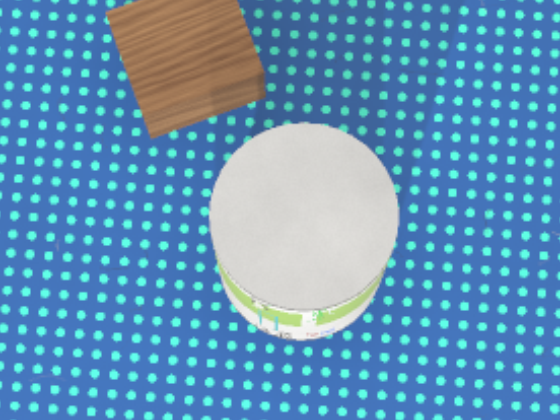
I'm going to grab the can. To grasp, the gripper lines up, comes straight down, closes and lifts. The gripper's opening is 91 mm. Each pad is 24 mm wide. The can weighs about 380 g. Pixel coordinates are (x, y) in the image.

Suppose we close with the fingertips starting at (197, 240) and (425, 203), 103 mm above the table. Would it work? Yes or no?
Yes
